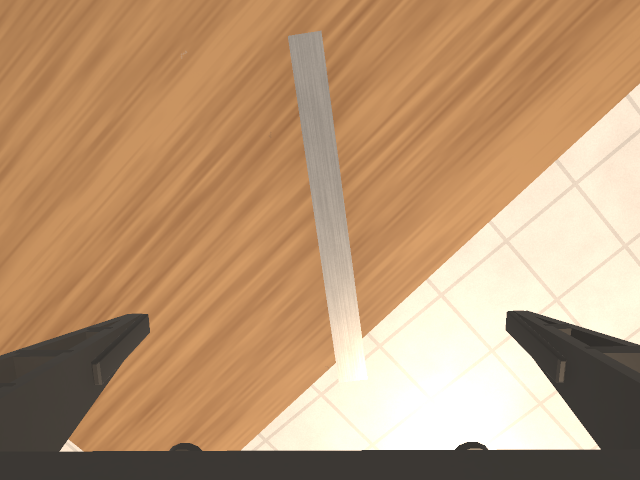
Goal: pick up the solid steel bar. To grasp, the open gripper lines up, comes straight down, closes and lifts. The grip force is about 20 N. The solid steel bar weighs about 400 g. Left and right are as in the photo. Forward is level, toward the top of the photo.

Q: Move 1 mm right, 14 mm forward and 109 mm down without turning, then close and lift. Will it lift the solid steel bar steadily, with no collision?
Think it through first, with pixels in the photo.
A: Open fingertips: (229, 218) and (428, 216)
Their height above the table: 12 mm
Way in: clear.
The fingers overlap it by 5 mm from their tips.
Width at the pads: 16 mm
Once gripped, the pads press on it about 5° from head-on.
Weight: about 400 g
Center of mass: (330, 218), 1 mm horizontally from the middle of where it's gripped
The pads can hold that.
Answer: Yes

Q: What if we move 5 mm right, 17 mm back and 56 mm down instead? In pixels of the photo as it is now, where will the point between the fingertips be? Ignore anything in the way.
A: (337, 307)

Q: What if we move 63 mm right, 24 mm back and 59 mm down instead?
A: (471, 322)

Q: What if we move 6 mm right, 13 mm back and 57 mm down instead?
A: (340, 298)

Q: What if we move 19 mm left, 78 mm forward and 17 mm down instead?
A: (263, 52)

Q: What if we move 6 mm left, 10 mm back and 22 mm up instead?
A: (304, 390)

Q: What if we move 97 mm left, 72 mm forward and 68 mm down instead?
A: (91, 93)

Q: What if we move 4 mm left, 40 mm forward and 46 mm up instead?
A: (308, 208)
